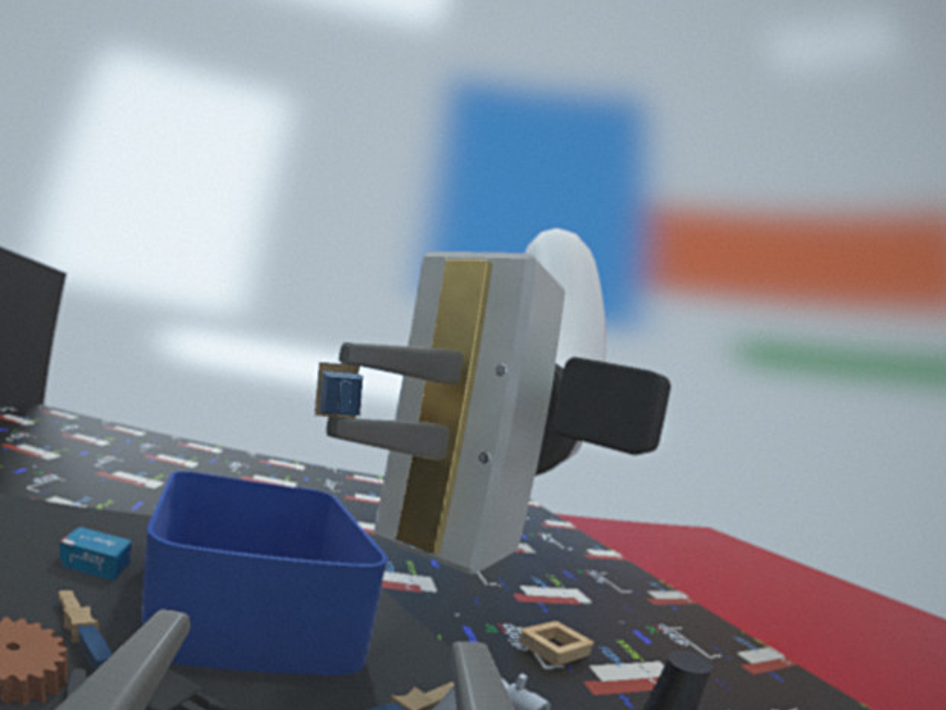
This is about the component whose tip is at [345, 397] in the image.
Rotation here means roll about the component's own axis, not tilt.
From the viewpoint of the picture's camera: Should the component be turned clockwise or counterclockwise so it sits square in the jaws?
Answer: Clockwise
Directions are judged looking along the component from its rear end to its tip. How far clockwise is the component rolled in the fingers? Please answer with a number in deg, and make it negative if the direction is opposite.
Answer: 5
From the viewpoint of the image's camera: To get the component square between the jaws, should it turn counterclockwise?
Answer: No
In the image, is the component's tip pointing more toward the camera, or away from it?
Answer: Toward
